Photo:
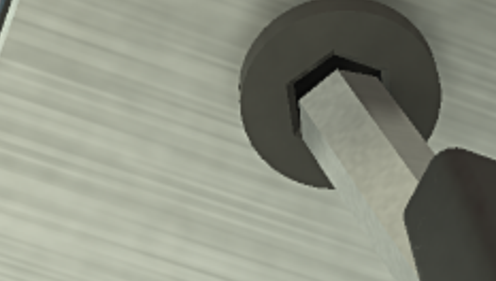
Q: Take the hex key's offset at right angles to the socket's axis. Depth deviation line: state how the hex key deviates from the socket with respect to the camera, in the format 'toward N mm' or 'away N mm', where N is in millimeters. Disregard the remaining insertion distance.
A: toward 0.7 mm
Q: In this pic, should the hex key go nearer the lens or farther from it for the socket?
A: Farther
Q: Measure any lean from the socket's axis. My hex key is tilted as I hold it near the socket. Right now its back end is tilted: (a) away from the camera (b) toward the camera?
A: a
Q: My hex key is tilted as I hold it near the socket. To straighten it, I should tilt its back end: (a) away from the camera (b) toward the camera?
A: b
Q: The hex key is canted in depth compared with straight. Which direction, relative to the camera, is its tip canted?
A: Toward the camera
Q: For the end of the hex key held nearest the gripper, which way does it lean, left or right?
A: right
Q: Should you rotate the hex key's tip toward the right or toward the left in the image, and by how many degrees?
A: Toward the right, 16°
